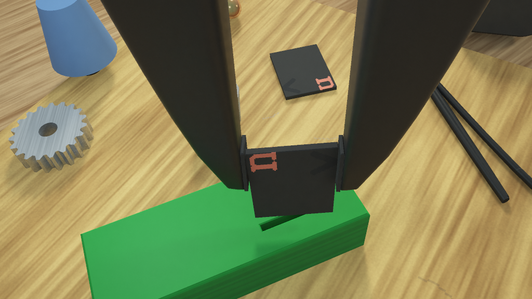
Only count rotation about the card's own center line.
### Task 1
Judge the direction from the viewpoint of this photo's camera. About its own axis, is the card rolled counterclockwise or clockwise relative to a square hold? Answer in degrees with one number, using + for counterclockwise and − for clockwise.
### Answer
5
